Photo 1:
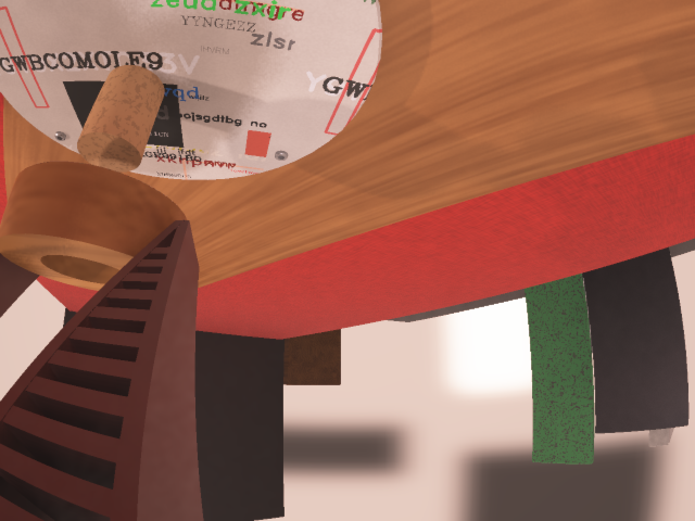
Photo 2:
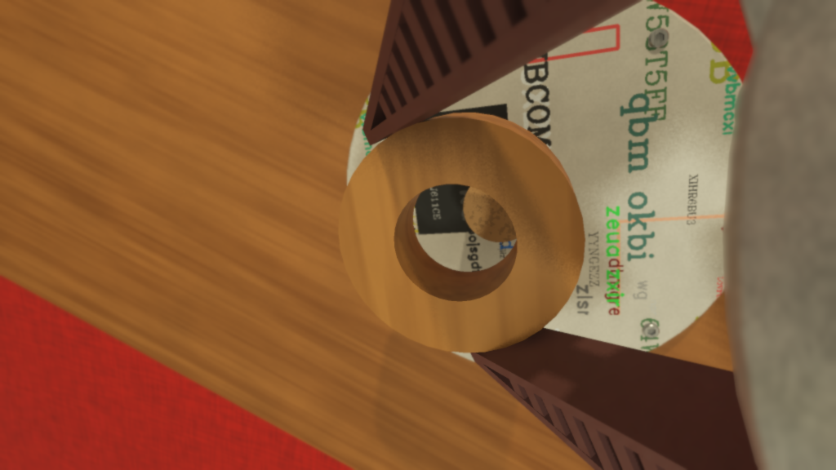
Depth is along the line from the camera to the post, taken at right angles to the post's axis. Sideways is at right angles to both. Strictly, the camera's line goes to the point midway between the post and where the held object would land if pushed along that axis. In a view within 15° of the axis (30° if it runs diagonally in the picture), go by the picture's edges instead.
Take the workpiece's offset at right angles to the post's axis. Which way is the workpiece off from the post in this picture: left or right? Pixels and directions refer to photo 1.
right

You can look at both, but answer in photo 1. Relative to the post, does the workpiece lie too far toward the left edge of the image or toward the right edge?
It lies too far toward the right edge.

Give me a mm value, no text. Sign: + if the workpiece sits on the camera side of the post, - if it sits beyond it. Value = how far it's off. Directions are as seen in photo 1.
-7.4
